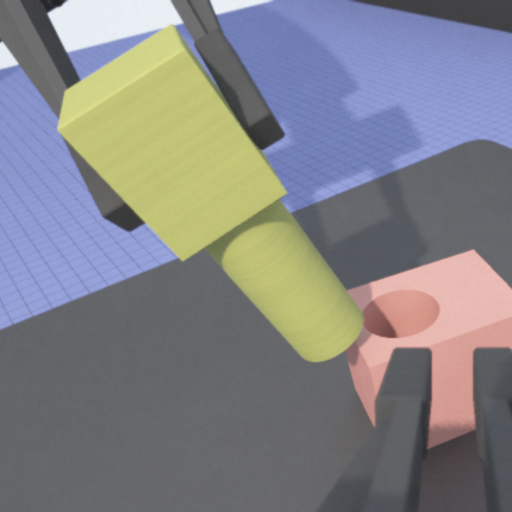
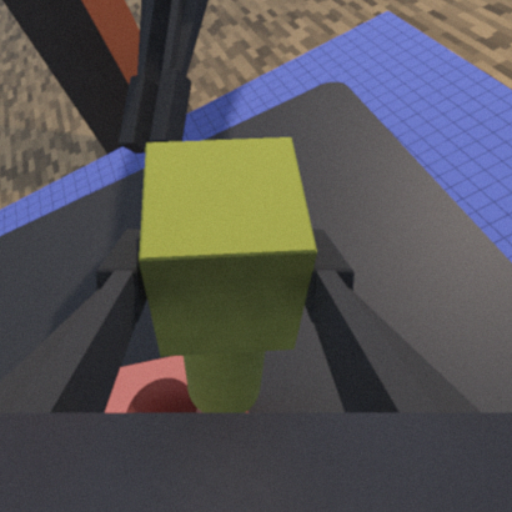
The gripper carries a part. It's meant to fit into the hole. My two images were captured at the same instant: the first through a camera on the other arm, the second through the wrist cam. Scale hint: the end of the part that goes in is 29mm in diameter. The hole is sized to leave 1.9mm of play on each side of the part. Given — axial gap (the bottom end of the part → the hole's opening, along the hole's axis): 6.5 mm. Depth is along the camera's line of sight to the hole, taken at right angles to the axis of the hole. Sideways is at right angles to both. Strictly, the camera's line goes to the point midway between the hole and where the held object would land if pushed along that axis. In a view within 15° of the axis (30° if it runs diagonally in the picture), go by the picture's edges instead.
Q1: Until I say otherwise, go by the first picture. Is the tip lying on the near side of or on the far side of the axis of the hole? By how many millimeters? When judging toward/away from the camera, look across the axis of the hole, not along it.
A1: near side, 11 mm

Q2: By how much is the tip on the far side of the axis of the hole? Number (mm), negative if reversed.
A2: -11

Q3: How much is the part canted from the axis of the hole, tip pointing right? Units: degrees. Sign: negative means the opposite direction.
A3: 19

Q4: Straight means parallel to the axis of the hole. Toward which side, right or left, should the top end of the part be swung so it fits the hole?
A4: right

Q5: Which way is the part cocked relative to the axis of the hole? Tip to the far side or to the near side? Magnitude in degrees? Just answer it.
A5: far side, 2°
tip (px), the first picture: [330, 332]
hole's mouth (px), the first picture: [400, 312]
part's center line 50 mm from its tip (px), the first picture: [252, 235]
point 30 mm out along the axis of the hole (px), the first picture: [389, 250]
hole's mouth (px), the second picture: [159, 415]
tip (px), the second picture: [224, 382]
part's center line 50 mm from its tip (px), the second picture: [223, 318]
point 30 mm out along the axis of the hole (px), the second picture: [125, 388]
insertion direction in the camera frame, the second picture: [0.32, 0.60, 0.73]
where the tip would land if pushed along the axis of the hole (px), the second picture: [229, 388]
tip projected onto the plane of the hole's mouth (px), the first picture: [334, 344]
